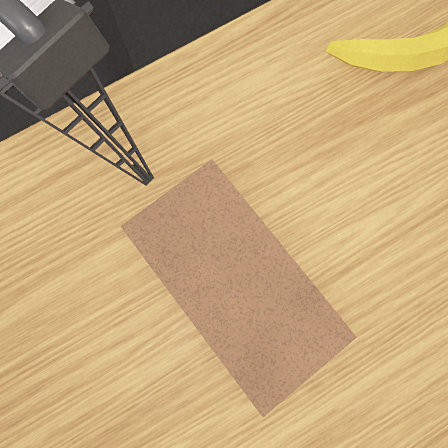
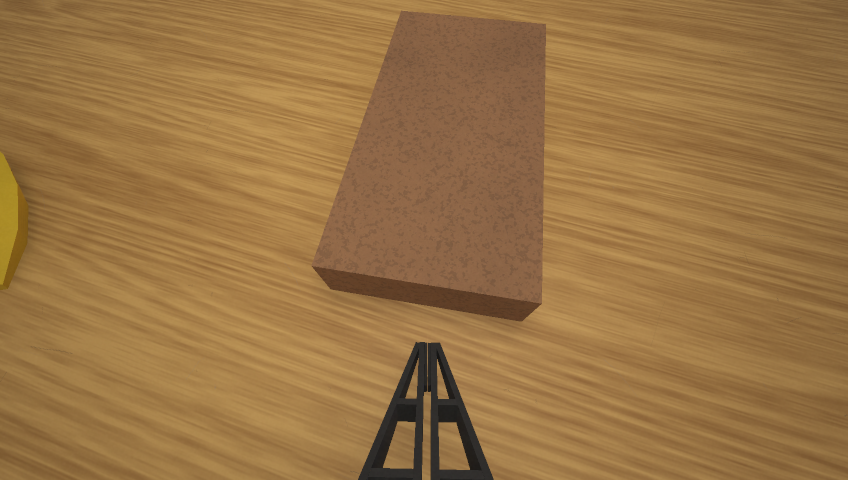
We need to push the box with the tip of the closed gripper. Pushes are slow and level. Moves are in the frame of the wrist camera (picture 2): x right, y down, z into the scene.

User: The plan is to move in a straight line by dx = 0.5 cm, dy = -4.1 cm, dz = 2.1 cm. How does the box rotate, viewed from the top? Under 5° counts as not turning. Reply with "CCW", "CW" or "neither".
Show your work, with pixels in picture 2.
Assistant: The push goes from (427, 345) to (438, 246).
In picture 2, it goes mostly up.
The center of mass is at (451, 140).
The push's line passes through the center of mass.
Pushing up, through the center of mass, slides it with almost no turn.
Answer: neither
